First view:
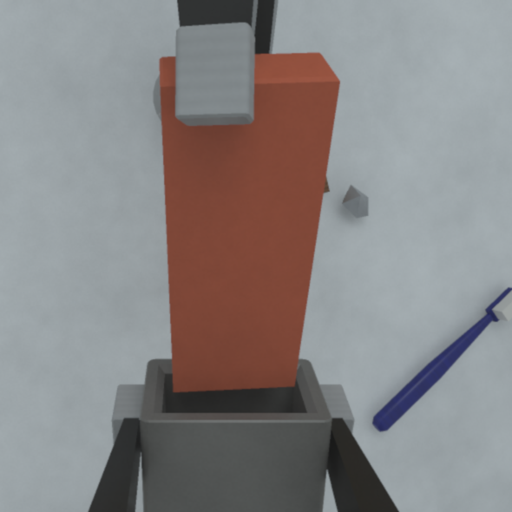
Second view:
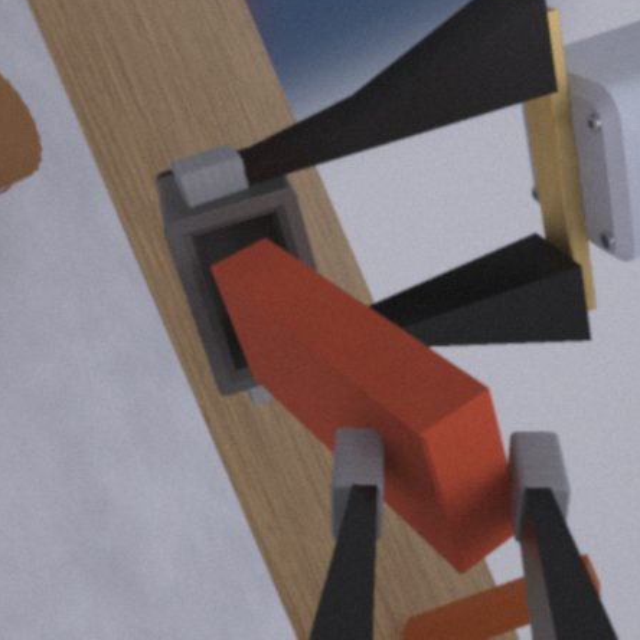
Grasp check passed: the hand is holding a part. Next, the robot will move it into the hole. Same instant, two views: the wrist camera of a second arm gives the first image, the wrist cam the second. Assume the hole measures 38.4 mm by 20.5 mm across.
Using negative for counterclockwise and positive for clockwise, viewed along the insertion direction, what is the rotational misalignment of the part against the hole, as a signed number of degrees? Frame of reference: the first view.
-3.0°
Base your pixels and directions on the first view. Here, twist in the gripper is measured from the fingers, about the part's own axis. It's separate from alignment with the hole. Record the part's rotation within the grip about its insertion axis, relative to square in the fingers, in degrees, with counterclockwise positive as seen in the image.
+18.1°
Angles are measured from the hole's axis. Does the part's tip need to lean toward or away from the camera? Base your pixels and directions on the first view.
It needs to lean toward the camera.
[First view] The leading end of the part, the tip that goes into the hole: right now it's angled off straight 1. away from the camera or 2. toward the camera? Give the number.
1
